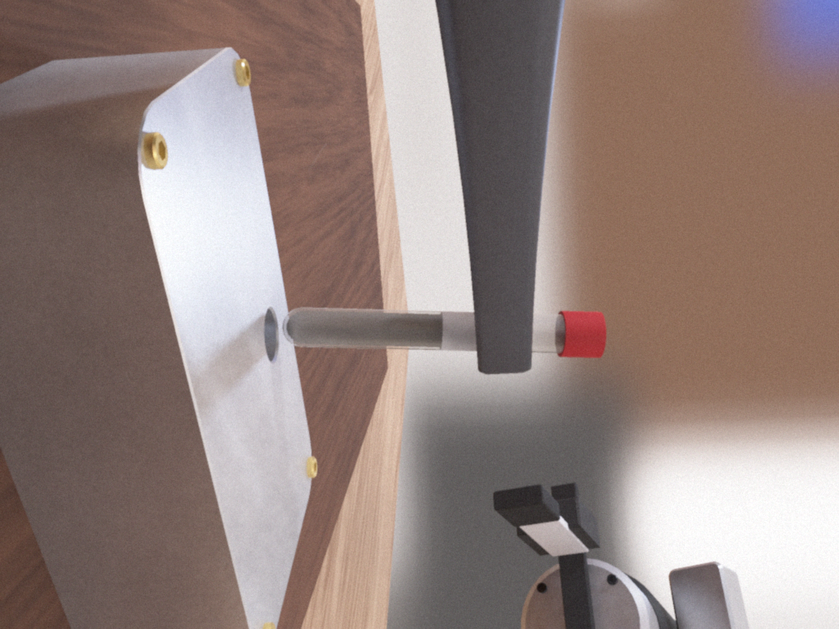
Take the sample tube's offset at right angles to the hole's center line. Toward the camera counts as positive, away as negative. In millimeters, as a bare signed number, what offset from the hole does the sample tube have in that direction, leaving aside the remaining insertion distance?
-1.7
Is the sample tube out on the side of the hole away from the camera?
Yes
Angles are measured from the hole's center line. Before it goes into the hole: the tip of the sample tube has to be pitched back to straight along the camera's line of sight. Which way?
Away from the lens
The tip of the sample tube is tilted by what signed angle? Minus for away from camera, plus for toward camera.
+8.5°
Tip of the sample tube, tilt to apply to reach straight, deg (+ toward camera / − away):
-8.5°
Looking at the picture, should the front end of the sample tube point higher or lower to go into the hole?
lower
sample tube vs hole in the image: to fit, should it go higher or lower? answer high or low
low
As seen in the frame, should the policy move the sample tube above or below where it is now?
Below
